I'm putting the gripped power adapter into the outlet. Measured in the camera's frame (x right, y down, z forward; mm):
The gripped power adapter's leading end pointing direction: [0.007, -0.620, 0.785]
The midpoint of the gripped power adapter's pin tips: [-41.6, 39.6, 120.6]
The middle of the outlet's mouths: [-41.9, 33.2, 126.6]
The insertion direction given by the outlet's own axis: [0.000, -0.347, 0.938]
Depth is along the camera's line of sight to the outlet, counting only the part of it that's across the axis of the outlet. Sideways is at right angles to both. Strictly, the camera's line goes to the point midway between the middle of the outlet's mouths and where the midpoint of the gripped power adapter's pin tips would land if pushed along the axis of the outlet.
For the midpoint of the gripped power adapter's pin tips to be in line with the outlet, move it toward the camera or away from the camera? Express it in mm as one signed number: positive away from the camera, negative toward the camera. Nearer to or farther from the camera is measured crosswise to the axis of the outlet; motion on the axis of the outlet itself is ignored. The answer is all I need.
-3.3

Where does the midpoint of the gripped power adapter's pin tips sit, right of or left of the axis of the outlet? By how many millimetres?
right, 2.2 mm

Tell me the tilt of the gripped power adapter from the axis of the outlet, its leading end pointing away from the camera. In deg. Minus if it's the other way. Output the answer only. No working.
-16

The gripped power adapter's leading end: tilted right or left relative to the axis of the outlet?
left
